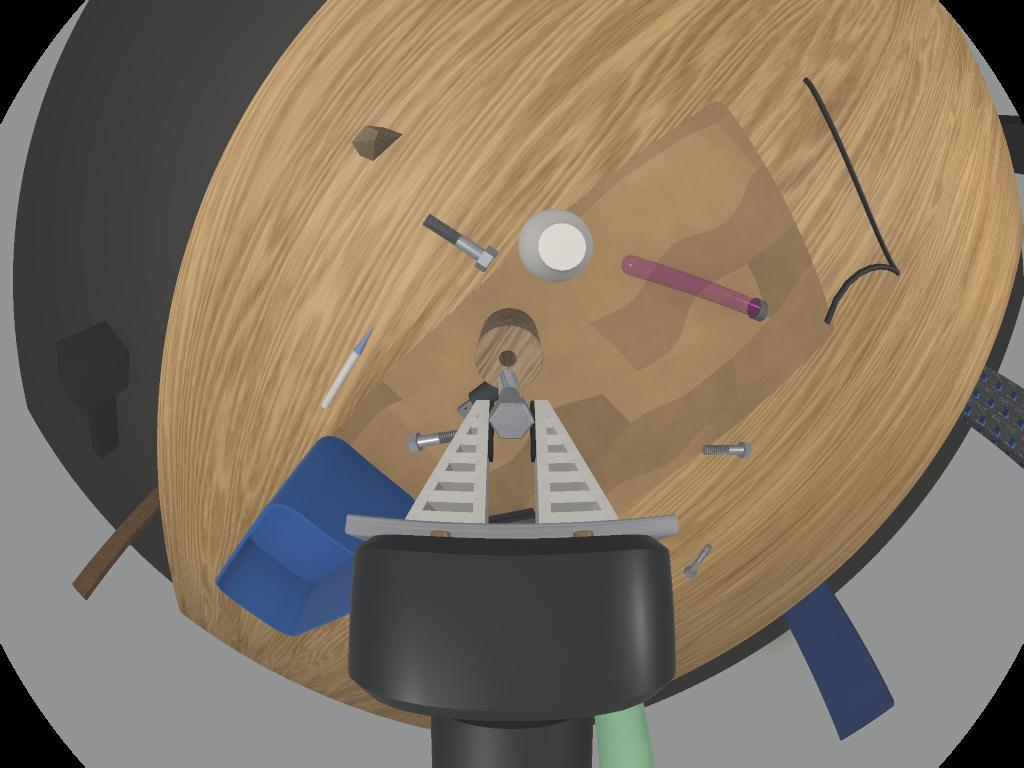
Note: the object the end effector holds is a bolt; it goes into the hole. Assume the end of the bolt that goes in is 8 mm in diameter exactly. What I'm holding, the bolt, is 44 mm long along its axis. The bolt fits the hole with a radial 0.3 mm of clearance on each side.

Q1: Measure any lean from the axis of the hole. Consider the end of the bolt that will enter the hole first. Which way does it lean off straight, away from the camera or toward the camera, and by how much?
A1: Away from the camera, 4°
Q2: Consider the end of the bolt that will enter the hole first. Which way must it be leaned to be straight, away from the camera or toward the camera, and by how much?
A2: Toward the camera, 4°
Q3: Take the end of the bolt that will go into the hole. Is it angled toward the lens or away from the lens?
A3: Away from the lens
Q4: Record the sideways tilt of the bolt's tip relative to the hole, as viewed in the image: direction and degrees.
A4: Left, 2°
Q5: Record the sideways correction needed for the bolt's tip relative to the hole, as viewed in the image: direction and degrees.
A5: Right, 2°
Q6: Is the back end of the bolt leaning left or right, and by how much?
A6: Right, 2°
